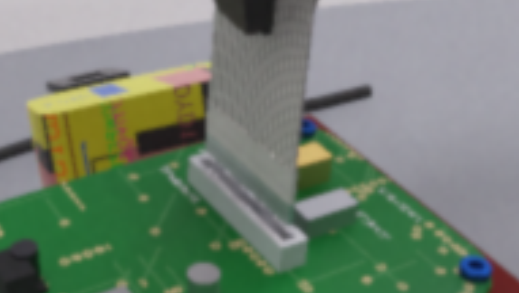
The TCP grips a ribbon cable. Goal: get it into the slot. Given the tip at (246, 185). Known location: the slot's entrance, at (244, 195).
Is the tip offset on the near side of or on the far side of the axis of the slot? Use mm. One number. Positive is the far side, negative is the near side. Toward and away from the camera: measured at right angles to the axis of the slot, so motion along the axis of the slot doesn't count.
0
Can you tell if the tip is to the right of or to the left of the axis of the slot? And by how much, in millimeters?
0 mm
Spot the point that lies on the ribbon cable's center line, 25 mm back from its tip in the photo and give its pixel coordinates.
(257, 48)
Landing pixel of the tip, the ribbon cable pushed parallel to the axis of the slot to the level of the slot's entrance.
(245, 195)
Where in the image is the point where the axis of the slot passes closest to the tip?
(245, 186)
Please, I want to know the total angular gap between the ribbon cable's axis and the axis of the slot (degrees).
0.3 deg
